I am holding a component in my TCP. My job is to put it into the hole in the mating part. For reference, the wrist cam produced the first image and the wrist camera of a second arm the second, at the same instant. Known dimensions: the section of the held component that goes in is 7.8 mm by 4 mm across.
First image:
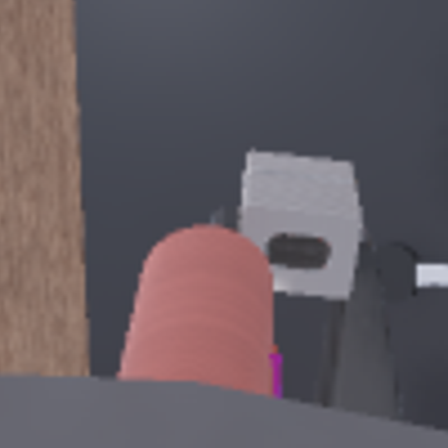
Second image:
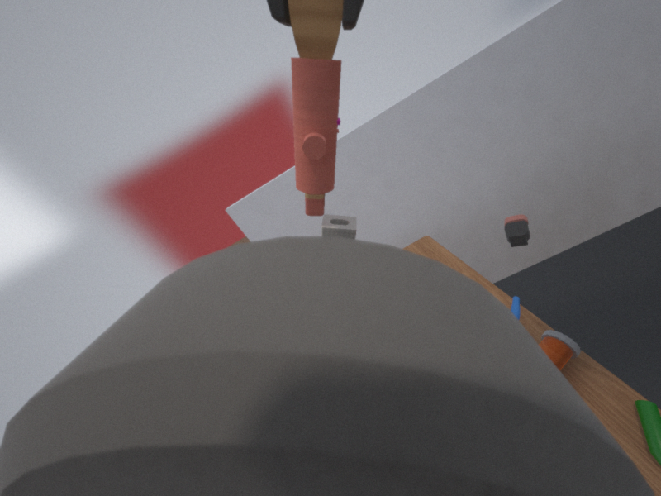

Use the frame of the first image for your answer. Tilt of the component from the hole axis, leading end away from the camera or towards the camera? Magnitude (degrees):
0°
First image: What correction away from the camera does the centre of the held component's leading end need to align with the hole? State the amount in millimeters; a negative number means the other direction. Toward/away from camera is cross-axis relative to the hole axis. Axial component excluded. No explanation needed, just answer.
2
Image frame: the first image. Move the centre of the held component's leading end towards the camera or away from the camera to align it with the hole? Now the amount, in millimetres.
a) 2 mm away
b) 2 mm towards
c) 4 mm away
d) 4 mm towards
a
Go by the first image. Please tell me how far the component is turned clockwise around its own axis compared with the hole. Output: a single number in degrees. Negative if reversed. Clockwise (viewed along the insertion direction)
-5
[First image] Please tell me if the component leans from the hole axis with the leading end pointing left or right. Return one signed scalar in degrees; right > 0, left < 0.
0
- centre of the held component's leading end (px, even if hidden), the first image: (212, 245)
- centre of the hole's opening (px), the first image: (298, 252)
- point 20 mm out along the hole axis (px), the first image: (301, 318)
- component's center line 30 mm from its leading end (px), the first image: (199, 350)
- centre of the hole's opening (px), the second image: (339, 221)
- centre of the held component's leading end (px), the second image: (314, 213)
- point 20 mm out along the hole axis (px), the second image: (343, 174)
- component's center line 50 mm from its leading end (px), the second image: (316, 63)
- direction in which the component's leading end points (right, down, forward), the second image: [-0.05, 0.80, 0.60]
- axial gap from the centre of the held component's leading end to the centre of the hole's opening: 3 mm
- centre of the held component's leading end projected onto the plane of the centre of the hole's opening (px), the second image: (314, 219)
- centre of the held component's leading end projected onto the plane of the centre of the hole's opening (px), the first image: (212, 238)
